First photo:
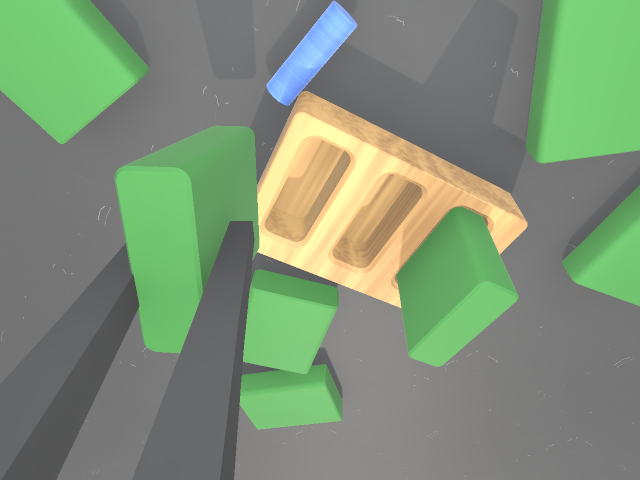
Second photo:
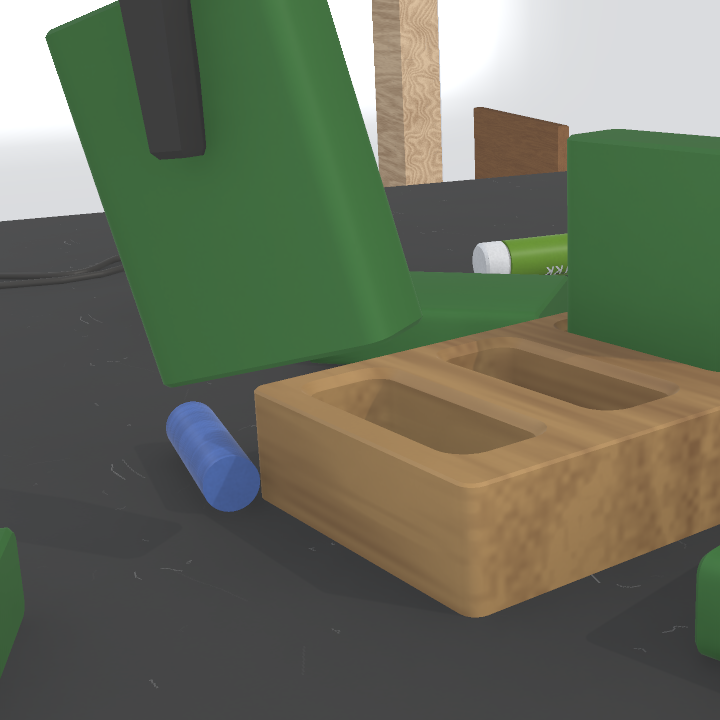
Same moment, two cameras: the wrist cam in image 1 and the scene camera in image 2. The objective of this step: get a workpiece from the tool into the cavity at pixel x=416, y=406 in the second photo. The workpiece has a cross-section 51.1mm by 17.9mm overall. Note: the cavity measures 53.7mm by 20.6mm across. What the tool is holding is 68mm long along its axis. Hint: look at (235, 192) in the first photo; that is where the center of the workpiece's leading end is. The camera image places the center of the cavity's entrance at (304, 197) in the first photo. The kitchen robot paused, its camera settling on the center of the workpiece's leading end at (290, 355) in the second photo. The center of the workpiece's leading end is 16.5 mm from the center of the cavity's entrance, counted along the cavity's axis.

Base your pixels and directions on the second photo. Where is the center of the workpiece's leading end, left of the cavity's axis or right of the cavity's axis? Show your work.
Leading end at (290, 355), cavity at (416, 406)
Gap along the axis ≈ 16.5 mm
Pushed straight in, it lands at (296, 440)
Its miss has a component of 121.9 px left
Scale that way ≈ 5.19 px/mm
Offset = 121.9 / 5.19 = 23.5 mm
=> left
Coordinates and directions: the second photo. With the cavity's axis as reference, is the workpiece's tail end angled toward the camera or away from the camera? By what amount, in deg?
away, 6°
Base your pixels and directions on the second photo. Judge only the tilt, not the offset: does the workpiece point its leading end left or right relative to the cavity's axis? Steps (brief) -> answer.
Leading end at (290, 355)
50 mm back along its center line: (204, 88)
If it were straight, that would be at (271, 76)
The difference has a component of 70.7 px left
At about 5.75 px/mm, that's 70.7 / 5.75 = 12.3 mm
Its tail end leans asin(12.3 / 50) = 14° that way, so its leading end points right
=> right
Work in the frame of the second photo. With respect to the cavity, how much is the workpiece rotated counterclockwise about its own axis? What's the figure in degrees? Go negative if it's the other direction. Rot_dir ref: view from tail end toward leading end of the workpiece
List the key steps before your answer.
Across its leading end, its midline runs from (189, 376) to (403, 332)
Matched to the cavity, that would run from (231, 357) to (360, 353)
So it's rolled about 26° counterclockwise
=> 26
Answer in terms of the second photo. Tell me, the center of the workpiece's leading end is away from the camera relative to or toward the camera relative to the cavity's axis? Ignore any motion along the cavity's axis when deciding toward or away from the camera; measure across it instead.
toward
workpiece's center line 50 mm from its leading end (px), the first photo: (190, 241)
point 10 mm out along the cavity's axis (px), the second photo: (414, 358)
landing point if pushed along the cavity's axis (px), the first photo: (243, 171)
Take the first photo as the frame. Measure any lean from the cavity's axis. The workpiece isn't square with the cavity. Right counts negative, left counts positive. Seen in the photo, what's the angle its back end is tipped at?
6°
